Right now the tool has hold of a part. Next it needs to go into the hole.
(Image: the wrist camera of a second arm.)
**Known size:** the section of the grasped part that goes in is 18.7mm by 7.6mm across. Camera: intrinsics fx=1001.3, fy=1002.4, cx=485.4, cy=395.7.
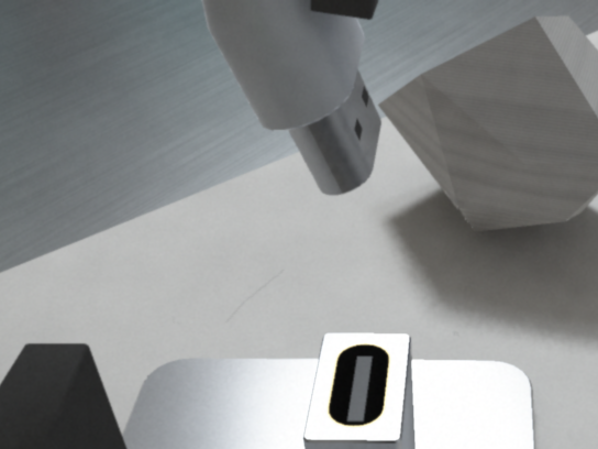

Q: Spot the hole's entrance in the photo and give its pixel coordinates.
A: (359, 383)
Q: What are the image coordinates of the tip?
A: (352, 155)
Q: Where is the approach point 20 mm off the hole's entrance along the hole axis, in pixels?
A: (349, 272)
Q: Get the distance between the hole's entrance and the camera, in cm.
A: 15.2 cm
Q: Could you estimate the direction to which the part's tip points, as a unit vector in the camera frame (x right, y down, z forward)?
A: [0.32, 0.67, 0.67]
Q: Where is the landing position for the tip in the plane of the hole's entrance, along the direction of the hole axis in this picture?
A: (368, 356)
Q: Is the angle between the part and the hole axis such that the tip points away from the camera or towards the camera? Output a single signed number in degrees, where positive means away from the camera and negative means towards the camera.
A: 1
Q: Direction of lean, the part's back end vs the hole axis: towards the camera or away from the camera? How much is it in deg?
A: towards, 1°
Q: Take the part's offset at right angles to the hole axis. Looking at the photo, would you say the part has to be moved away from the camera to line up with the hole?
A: No
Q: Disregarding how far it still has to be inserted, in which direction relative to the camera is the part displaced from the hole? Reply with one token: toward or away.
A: away
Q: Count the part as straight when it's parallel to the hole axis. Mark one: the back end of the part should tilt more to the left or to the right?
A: right
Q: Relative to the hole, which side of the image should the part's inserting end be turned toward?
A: Left
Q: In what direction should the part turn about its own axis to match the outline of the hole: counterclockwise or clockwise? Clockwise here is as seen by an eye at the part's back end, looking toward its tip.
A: counterclockwise
